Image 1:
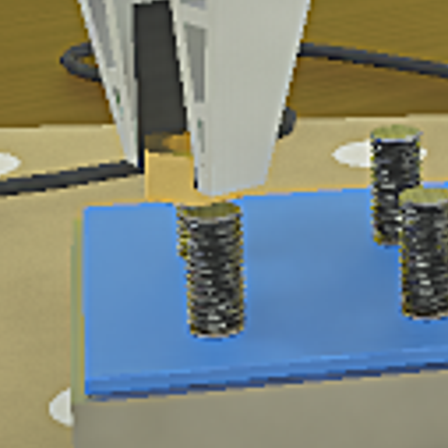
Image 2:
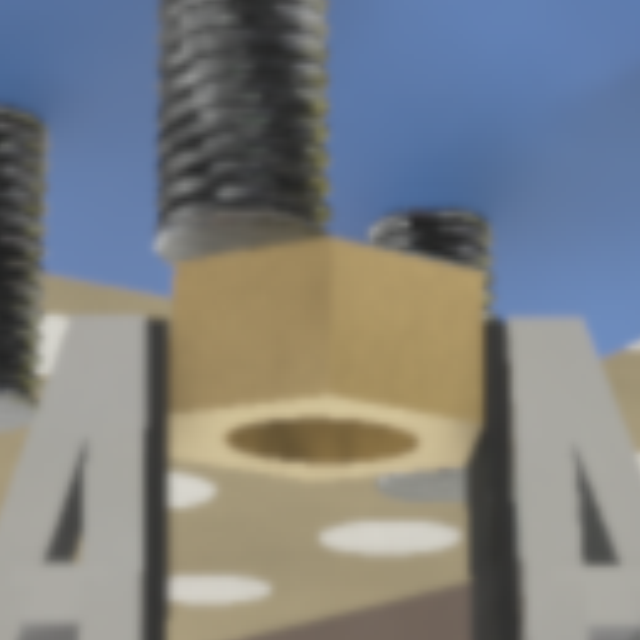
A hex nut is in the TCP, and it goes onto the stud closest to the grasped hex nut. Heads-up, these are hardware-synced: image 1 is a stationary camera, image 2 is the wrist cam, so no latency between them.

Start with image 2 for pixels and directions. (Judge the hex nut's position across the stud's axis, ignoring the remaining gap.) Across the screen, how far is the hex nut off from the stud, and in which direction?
4.4 mm to the right

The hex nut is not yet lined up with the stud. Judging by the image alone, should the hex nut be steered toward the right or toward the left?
Toward the left

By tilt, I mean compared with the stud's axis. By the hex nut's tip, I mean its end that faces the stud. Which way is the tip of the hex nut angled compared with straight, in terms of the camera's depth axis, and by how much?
Toward the camera, 2°

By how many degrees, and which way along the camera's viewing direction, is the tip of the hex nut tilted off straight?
2° toward the camera
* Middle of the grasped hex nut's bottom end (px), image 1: [193, 191]
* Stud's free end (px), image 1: [212, 209]
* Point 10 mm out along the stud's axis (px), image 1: [210, 152]
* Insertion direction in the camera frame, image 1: [-0.01, 0.98, 0.22]
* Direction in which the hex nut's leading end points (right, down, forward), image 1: [-0.05, 0.97, 0.22]
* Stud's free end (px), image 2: [243, 252]
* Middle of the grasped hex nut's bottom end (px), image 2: [323, 288]
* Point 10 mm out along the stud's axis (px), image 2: [243, 428]
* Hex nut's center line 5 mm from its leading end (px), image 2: [322, 377]
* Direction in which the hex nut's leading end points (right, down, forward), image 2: [0.03, -0.95, 0.32]
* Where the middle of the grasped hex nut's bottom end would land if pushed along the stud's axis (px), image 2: [323, 247]
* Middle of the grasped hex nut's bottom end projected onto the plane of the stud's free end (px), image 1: [194, 204]
